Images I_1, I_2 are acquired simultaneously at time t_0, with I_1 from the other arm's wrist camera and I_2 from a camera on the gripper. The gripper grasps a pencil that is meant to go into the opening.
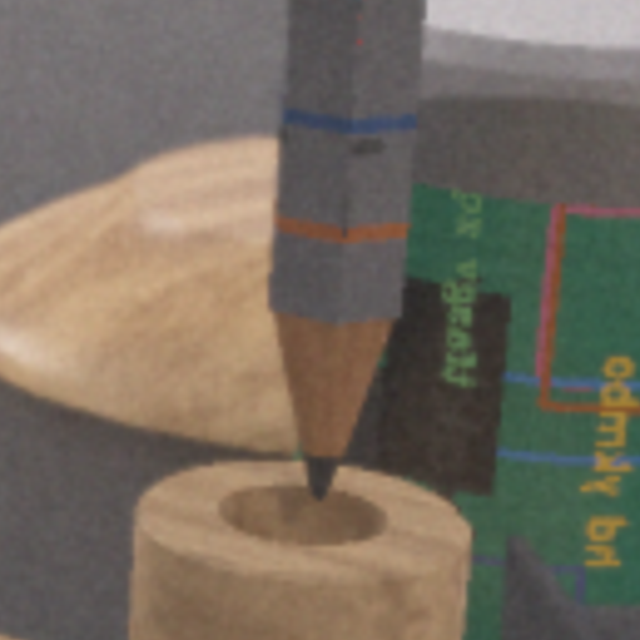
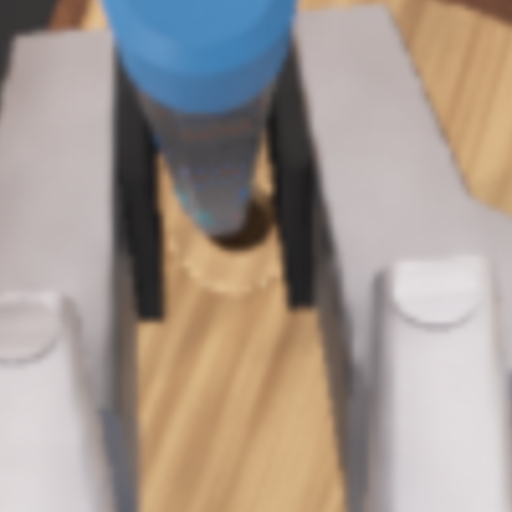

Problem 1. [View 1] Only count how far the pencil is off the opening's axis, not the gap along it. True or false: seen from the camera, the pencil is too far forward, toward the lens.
False
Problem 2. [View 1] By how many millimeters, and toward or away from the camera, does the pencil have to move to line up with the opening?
3 mm toward the camera.
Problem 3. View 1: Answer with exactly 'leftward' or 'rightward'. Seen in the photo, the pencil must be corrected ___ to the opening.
leftward
